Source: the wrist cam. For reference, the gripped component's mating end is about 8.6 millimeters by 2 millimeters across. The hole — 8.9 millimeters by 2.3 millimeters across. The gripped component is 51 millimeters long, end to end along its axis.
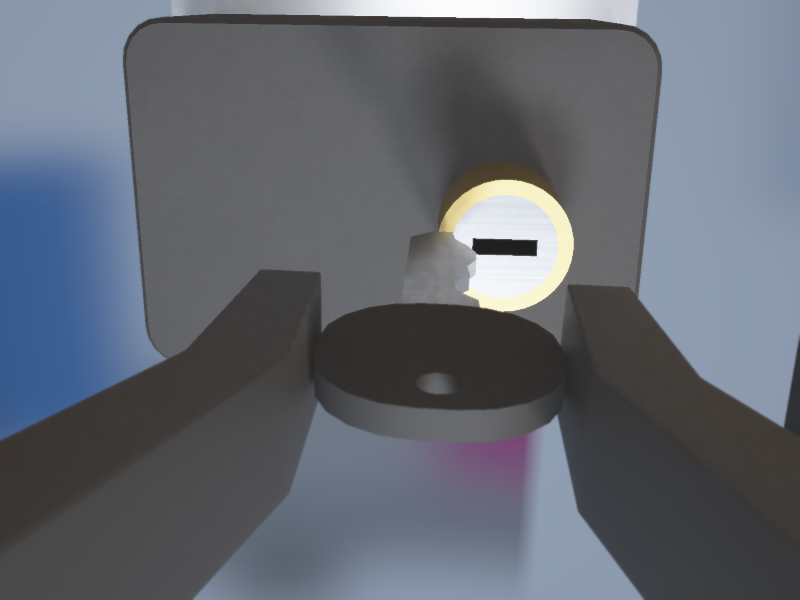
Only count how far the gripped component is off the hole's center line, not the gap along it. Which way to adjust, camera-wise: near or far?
Far.

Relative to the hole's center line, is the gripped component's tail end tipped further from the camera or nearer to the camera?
Further

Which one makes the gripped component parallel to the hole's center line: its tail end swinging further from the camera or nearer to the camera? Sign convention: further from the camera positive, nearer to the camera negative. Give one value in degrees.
-3
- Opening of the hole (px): [504, 247]
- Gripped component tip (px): [442, 238]
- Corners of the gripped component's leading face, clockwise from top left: [433, 231], [452, 232], [452, 246], [433, 245]
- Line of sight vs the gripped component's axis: 17°
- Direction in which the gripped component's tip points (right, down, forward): [0.05, -0.37, 0.93]
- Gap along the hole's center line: 1.5 mm
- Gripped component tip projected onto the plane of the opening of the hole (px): [443, 235]
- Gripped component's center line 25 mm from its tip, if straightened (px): [439, 297]
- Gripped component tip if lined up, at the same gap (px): [505, 250]
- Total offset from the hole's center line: 8.6 mm
